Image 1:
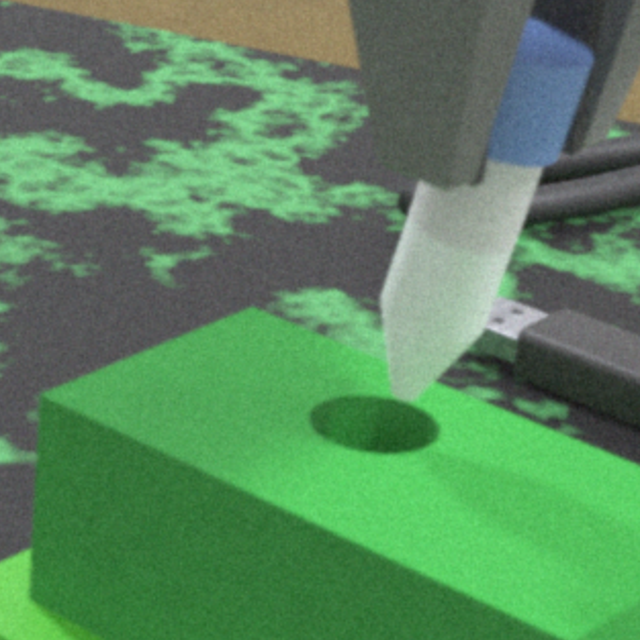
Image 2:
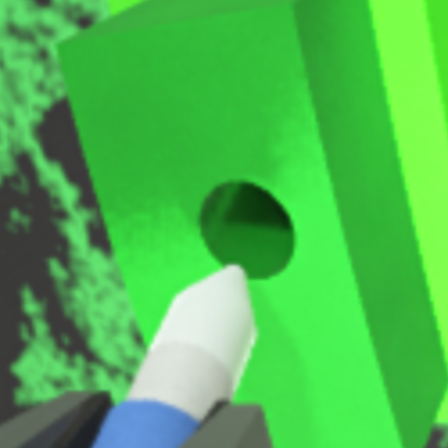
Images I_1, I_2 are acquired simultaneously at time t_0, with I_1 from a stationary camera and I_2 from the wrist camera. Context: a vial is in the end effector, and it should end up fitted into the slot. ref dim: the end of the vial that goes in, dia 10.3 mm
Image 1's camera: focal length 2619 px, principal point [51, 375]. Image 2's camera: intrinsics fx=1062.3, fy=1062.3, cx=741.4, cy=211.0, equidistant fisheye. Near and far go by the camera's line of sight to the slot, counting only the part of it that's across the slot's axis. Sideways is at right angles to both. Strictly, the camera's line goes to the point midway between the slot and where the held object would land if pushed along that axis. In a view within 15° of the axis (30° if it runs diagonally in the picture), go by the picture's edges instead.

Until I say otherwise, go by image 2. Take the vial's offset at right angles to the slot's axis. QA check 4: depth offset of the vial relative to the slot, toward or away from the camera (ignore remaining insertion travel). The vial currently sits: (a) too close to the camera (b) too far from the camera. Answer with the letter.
b

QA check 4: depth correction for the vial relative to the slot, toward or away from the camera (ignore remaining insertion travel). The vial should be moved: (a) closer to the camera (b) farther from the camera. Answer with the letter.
a

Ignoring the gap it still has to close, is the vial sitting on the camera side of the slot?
No

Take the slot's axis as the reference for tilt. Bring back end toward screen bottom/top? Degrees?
Toward screen top, 11°

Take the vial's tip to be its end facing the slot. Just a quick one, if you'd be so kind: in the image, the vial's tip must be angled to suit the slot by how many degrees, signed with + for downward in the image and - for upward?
+11°

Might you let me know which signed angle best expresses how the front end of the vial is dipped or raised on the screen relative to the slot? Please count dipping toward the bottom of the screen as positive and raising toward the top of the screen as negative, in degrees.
-11°

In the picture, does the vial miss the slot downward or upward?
It misses downward in the picture.

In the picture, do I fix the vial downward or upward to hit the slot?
Fix it upward in the picture.
